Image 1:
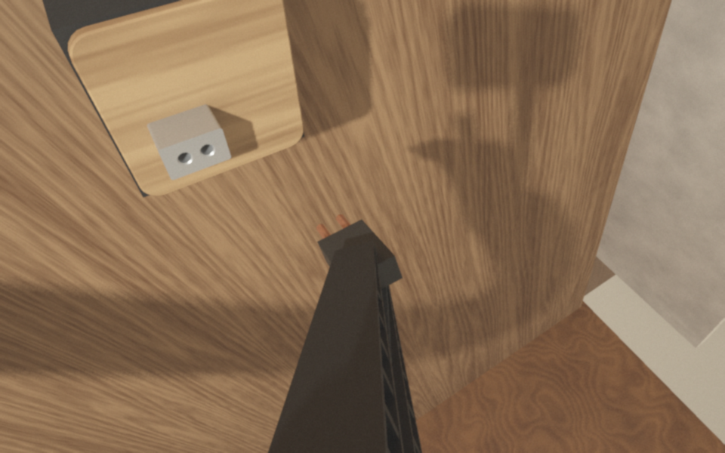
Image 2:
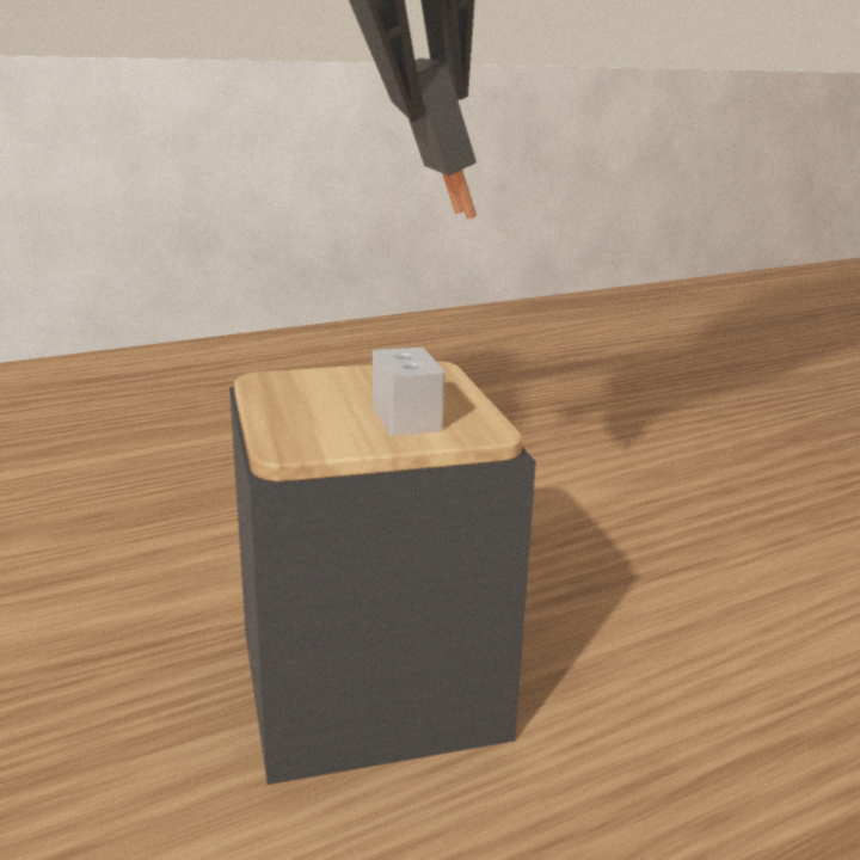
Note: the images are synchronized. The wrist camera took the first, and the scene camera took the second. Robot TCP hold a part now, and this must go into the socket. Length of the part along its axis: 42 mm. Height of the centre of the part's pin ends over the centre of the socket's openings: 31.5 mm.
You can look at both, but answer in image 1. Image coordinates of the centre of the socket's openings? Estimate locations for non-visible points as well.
[196, 154]

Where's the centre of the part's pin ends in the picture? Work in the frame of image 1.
[330, 222]

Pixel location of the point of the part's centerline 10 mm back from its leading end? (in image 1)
[339, 234]

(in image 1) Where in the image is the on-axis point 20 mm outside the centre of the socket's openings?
[214, 190]

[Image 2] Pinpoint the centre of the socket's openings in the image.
[407, 361]

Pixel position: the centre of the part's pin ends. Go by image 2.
[465, 214]

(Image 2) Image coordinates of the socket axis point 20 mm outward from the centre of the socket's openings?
[408, 284]

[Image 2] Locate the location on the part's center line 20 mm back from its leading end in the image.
[444, 146]

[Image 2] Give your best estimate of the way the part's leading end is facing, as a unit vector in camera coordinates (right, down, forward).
[0.31, 0.79, 0.52]

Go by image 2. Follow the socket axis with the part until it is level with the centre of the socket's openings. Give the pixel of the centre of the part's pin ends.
[461, 321]

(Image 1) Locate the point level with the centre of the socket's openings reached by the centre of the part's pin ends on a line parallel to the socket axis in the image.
[295, 171]

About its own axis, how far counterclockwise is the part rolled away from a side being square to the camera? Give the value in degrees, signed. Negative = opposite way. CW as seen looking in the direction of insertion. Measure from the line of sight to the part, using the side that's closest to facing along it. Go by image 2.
20

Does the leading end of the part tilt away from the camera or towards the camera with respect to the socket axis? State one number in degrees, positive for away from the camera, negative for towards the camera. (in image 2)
11

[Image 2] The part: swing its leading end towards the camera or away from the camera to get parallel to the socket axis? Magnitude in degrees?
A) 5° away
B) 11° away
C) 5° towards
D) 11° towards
D

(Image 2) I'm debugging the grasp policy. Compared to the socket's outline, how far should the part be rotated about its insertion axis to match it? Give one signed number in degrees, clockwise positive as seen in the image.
7°

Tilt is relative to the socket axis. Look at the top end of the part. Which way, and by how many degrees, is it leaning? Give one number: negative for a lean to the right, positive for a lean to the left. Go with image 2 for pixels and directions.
+19°

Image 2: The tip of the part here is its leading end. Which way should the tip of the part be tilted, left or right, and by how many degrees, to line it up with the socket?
Left, 19 degrees

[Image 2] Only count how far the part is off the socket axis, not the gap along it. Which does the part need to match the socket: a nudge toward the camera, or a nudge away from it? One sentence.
It needs a nudge toward the camera.

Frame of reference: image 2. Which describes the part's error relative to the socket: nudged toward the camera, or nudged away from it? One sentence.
It's nudged away from the camera.
